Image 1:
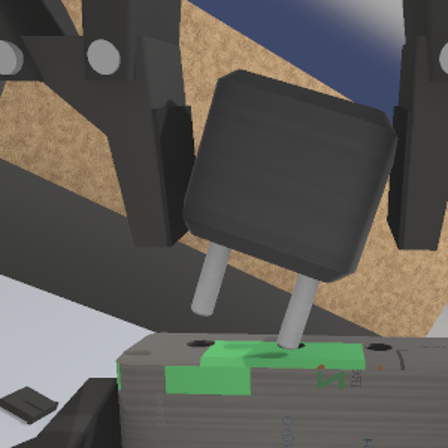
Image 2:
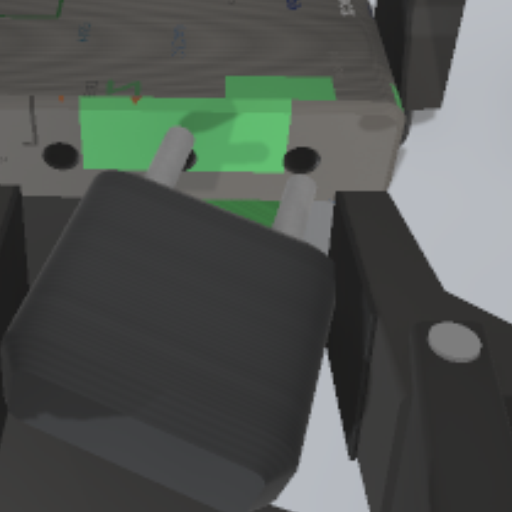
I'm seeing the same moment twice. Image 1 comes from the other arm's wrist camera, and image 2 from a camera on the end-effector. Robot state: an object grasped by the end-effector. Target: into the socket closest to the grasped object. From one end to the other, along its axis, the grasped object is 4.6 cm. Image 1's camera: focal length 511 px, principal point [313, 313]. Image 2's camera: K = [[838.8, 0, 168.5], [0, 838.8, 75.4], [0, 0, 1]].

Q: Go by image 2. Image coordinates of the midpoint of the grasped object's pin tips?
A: [241, 159]

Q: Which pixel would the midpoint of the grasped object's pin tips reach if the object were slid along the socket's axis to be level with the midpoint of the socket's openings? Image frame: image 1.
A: [243, 349]

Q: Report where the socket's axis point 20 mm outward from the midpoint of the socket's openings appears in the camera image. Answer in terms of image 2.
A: [246, 261]

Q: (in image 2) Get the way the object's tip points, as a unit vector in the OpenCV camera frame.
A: [0.32, -0.60, 0.73]

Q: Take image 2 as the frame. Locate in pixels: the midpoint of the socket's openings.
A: [239, 159]

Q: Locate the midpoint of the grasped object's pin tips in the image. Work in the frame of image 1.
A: [242, 329]

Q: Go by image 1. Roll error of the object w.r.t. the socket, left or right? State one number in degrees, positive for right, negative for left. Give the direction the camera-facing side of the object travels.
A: -12

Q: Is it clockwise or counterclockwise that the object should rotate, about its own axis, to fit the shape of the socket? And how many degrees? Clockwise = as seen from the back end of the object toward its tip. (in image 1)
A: counterclockwise, 12°

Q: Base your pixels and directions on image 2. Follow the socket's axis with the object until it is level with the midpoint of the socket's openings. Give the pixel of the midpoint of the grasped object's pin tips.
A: [240, 140]

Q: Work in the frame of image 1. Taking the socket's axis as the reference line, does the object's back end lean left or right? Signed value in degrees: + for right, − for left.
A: 18

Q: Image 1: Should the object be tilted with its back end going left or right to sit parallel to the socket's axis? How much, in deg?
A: left, 18°

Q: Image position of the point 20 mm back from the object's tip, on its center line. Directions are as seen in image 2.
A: [201, 262]

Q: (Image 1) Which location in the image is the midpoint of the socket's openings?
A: [245, 344]

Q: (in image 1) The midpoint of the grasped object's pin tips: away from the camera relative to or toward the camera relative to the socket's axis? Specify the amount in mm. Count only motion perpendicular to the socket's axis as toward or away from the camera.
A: toward, 4 mm

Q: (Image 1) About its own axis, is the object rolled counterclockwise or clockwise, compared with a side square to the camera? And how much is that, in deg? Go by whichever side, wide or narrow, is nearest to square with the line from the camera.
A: clockwise, 17°

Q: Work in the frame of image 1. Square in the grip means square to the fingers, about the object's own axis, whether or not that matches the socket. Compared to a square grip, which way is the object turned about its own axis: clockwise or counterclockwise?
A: clockwise

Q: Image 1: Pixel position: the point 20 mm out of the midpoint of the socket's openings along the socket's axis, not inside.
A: [244, 248]

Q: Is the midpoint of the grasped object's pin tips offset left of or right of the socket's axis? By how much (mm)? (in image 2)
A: 0 mm
